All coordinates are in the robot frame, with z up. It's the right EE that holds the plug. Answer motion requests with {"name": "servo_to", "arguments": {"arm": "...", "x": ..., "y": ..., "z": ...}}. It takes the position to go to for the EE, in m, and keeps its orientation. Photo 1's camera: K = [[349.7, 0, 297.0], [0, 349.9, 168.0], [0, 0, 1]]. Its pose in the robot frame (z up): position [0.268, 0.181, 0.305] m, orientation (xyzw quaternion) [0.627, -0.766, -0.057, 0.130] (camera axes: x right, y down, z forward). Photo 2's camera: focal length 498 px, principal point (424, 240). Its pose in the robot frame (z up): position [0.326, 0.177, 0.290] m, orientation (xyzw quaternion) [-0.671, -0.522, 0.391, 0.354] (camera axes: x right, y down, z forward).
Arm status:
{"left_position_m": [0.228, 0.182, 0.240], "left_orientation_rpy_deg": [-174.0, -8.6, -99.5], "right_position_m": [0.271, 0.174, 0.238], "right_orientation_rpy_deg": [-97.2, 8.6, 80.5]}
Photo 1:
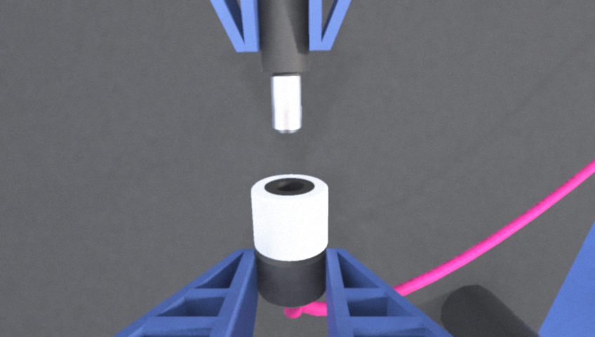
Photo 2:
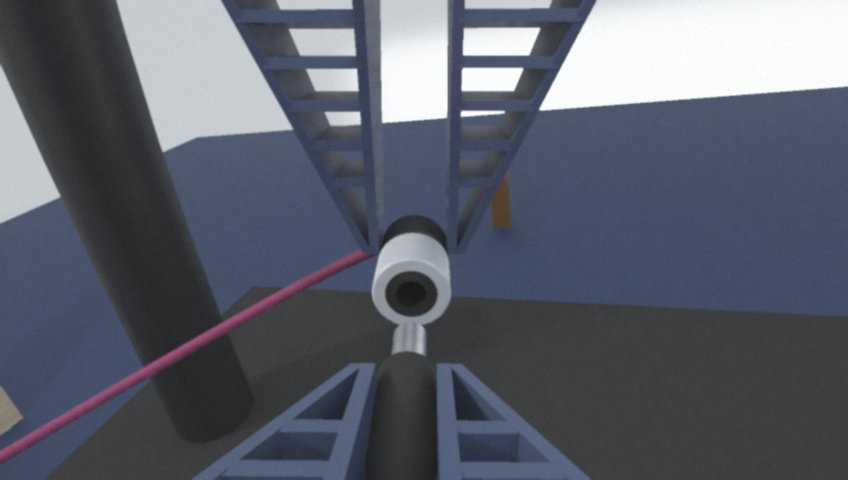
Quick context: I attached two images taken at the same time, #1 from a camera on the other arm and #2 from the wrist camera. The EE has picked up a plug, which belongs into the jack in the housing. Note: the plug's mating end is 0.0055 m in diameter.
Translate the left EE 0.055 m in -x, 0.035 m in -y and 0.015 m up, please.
{"name": "servo_to", "arguments": {"arm": "left", "x": 0.173, "y": 0.147, "z": 0.255}}

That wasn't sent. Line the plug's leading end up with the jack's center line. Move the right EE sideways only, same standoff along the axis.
{"name": "servo_to", "arguments": {"arm": "right", "x": 0.271, "y": 0.174, "z": 0.239}}

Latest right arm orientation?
[-97.2, 8.6, 80.5]
